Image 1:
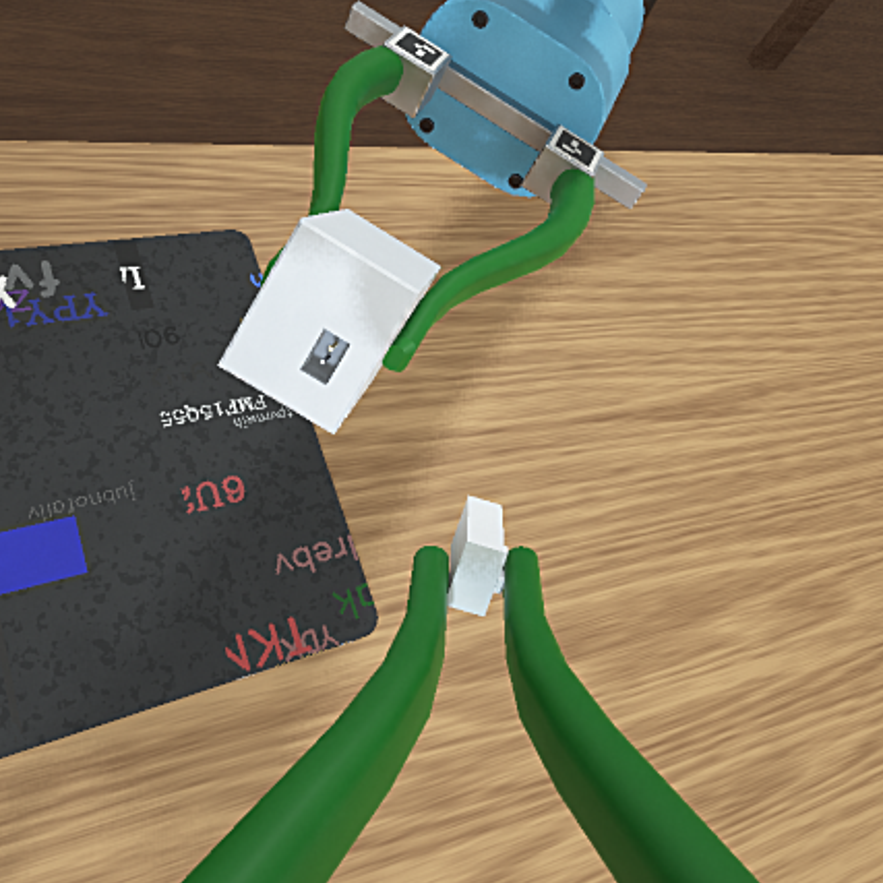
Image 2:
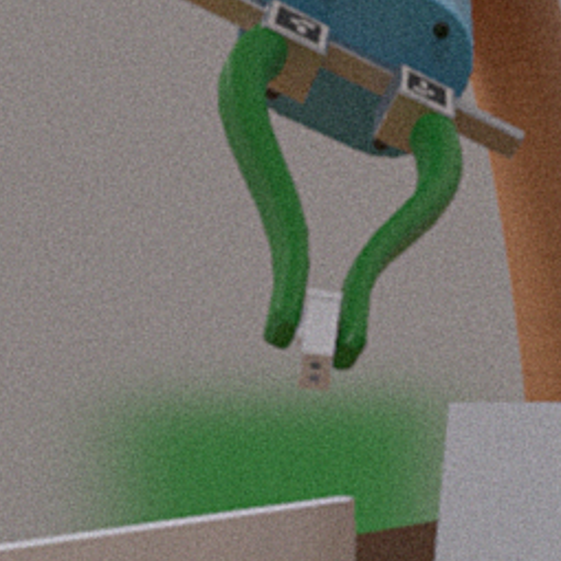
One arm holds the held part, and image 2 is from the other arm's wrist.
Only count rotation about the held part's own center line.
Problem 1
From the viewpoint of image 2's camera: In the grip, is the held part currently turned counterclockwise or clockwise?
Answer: Counterclockwise

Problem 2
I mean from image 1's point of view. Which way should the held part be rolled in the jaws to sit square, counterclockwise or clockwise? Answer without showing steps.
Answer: Counterclockwise

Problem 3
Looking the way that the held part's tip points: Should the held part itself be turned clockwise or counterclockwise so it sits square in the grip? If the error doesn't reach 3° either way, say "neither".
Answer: Counterclockwise
